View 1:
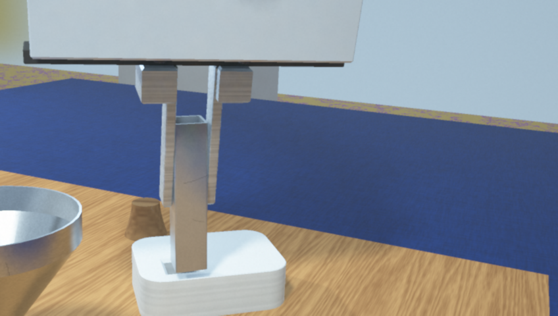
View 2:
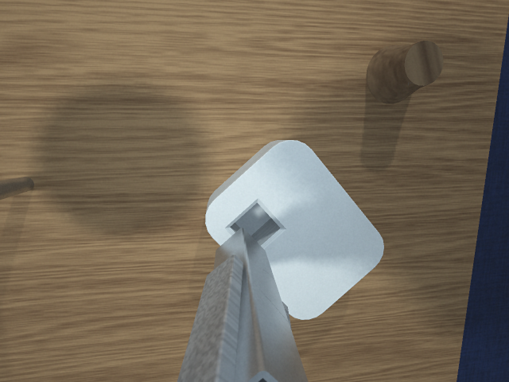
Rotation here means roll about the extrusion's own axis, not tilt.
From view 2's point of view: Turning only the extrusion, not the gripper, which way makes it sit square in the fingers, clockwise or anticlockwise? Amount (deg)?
0°
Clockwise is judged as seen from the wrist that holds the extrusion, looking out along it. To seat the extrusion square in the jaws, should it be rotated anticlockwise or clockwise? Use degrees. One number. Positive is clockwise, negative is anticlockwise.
0
